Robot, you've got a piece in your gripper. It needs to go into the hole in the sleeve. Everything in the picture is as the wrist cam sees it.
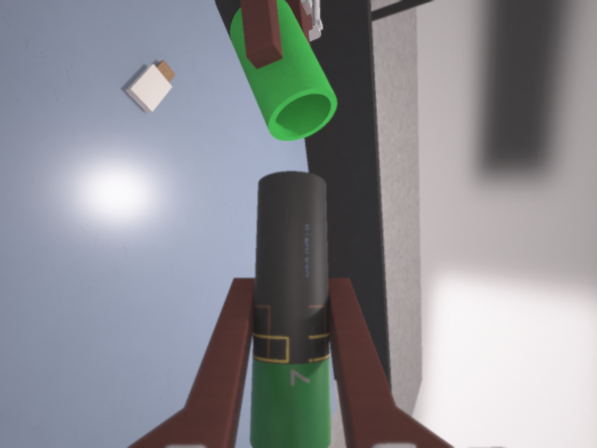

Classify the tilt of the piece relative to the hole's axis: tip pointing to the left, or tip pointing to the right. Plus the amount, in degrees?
right, 22°

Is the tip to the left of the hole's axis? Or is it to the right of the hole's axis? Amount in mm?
left, 12.3 mm

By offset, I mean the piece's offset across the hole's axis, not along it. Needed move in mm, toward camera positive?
-8.4 mm

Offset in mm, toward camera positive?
8.4 mm
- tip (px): [291, 184]
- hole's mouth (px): [303, 117]
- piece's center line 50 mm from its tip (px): [291, 356]
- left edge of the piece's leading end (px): [259, 186]
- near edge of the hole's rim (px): [296, 98]
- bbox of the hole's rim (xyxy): [274, 93, 330, 137]
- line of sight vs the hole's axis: 56°
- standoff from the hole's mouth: 25.1 mm
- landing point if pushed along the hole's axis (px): [264, 119]
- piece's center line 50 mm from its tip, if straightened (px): [359, 343]
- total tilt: 22°
